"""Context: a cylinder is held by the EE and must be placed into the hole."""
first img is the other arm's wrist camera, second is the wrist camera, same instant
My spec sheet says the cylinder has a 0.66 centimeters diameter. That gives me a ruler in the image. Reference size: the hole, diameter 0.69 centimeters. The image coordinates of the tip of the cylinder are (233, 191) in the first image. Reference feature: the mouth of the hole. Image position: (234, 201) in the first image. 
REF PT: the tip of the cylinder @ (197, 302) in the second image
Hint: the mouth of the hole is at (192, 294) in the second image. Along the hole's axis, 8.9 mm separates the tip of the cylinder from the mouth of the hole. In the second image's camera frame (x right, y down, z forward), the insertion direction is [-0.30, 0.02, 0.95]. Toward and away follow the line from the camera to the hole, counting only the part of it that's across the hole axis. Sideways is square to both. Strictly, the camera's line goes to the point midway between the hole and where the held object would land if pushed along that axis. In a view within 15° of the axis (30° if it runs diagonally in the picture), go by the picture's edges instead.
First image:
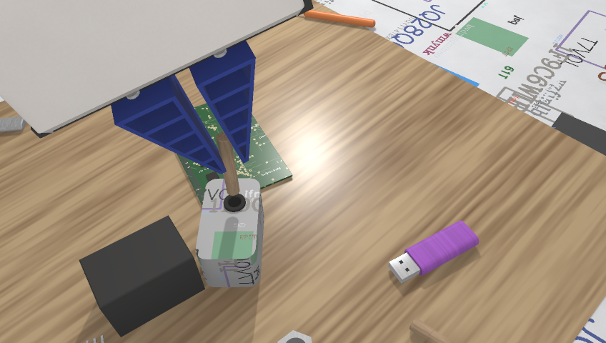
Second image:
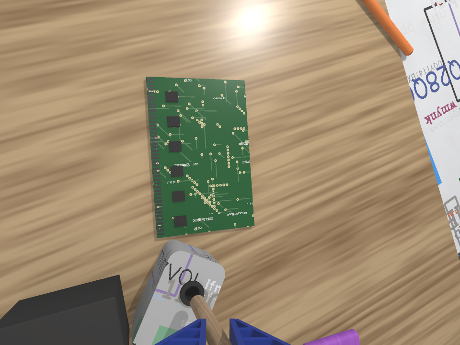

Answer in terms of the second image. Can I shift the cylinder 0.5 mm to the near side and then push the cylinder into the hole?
Yes. It's already straight, so go ahead.
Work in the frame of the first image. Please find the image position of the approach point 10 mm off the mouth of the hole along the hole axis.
(231, 189)
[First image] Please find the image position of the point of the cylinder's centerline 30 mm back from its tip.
(226, 151)
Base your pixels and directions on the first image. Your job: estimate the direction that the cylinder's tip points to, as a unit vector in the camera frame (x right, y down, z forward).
[0.01, 0.65, 0.76]
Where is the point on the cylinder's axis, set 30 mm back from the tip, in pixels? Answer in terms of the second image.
(215, 336)
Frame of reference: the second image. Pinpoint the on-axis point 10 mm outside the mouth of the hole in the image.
(196, 302)
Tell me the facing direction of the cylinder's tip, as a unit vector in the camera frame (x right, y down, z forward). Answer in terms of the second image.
[-0.32, 0.01, 0.95]
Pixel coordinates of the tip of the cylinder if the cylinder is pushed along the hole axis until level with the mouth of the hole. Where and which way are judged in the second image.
(193, 294)
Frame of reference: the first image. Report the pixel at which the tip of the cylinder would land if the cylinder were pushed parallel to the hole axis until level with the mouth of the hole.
(235, 201)
